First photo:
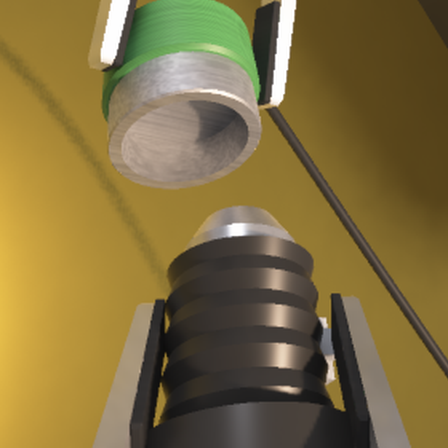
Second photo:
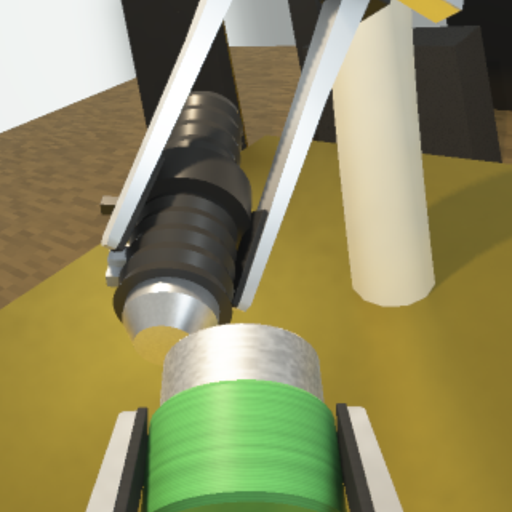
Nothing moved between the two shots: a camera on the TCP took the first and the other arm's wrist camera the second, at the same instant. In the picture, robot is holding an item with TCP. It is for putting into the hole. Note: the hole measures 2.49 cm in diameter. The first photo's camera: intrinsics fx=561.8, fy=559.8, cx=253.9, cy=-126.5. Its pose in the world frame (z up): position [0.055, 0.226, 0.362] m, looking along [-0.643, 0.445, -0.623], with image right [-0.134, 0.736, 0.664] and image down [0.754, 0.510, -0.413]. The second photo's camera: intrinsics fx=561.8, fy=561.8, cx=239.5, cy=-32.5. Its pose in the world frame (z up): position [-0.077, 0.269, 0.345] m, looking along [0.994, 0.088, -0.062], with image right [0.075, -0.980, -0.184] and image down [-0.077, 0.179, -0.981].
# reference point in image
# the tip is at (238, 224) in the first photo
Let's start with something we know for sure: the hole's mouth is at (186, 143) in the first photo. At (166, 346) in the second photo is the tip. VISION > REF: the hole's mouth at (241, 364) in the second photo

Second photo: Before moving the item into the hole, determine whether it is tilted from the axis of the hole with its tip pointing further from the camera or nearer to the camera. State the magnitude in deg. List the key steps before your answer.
Tip at (166, 346)
50 mm back along its center line: (195, 172)
If it were straight, that would be at (182, 161)
The difference has a component of 9.9 px further from the camera
At about 2.32 px/mm, that's 9.9 / 2.32 = 4.3 mm
Its tail end leans asin(4.3 / 50) = 5° that way, so its tip points nearer to the camera
Final answer: 5° nearer
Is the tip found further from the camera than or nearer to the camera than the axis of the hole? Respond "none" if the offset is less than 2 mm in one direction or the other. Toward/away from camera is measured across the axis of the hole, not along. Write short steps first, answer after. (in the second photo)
The second photo: tip at (166, 346), hole at (241, 364)
The first photo: tip at (238, 224), hole at (186, 143)
Let g be the gap along the axis, d the offset away from the second photo's camera, and s the offset to the right in the second photo
s ≈ -15.6 mm
In the second photo it looks 3.4 mm out along the axis: 0.91 g - 0.41 d - 0.03 s = 3.4
In the first photo it looks 16.2 mm out along the axis: 0.82 g + 0.51 d - 0.25 s = 16.2
Solving: g = 8.2 mm, d = 11.0 mm
Final answer: further
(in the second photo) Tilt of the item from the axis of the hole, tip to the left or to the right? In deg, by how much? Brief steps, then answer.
Tip at (166, 346)
50 mm back along its center line: (195, 172)
If it were straight, that would be at (182, 161)
The difference has a component of 12.8 px to the right
At about 3.4 px/mm, that's 12.8 / 3.4 = 3.8 mm
Its tail end leans asin(3.8 / 50) = 4° that way, so its tip points to the left
Final answer: 4° left
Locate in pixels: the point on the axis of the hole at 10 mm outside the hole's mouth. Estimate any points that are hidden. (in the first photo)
(190, 193)
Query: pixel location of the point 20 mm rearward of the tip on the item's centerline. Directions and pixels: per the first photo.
(244, 348)
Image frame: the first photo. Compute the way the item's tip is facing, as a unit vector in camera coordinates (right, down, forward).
[-0.07, -0.53, 0.84]
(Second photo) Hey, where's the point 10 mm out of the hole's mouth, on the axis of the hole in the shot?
(240, 311)
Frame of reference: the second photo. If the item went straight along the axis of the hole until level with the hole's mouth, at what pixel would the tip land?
(162, 390)
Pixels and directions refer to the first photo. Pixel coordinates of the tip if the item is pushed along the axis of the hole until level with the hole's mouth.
(233, 185)
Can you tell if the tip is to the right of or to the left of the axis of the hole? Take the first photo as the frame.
right
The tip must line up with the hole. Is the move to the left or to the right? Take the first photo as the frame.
left
